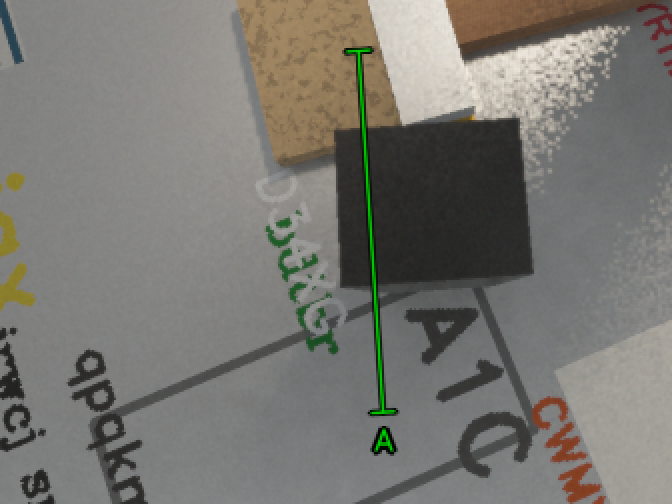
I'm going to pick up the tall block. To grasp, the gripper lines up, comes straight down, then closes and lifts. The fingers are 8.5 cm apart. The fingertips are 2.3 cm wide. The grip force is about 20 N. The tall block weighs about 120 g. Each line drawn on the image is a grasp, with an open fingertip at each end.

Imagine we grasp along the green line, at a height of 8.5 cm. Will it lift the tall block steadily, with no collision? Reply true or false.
true
